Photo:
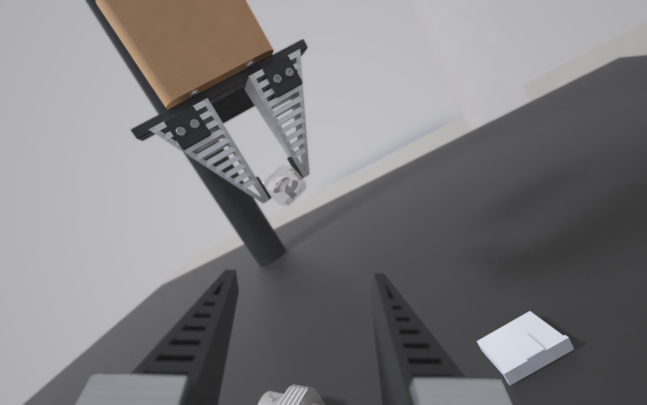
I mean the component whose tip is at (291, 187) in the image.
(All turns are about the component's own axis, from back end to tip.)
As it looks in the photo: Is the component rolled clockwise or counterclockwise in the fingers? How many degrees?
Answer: Counterclockwise, 11°
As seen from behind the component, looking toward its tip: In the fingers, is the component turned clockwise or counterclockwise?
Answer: Clockwise
